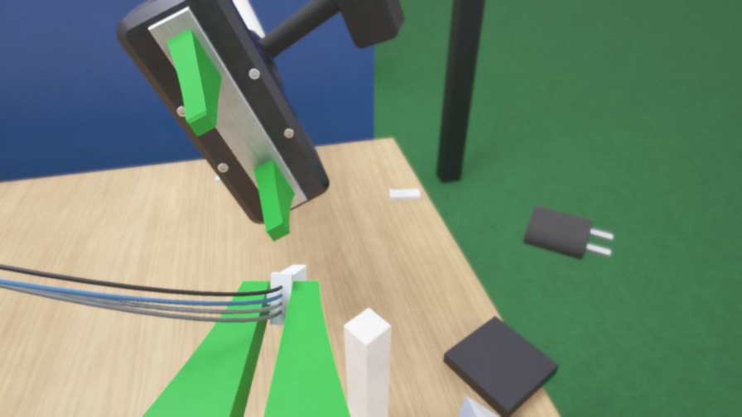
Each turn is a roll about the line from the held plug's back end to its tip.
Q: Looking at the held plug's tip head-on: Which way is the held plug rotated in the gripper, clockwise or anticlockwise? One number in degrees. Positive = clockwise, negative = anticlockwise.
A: -2
